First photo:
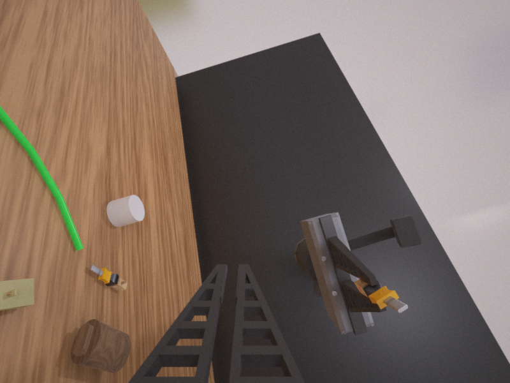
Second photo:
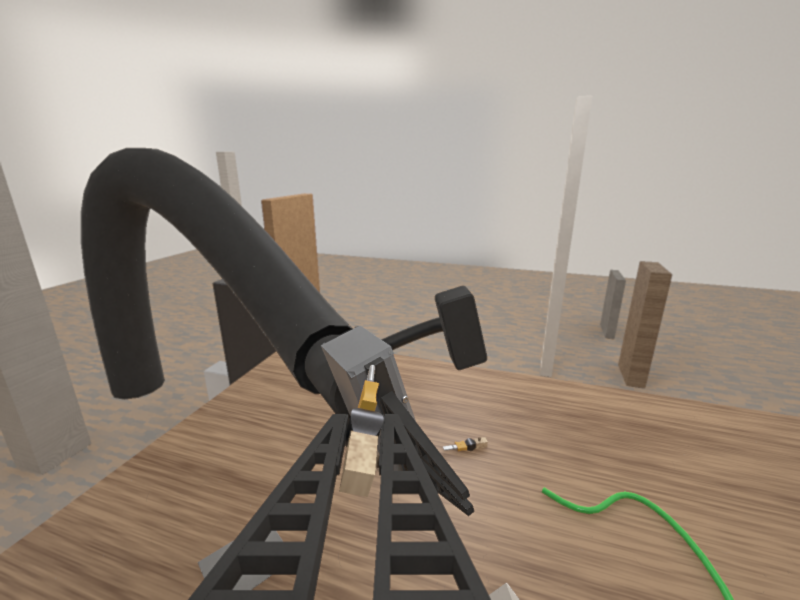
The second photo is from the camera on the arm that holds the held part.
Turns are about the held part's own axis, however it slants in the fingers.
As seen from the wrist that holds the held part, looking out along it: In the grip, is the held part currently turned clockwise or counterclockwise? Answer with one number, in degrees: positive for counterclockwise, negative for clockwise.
-14.7

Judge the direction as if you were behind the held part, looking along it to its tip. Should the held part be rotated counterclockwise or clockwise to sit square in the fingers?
counterclockwise

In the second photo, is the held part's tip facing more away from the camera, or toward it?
away
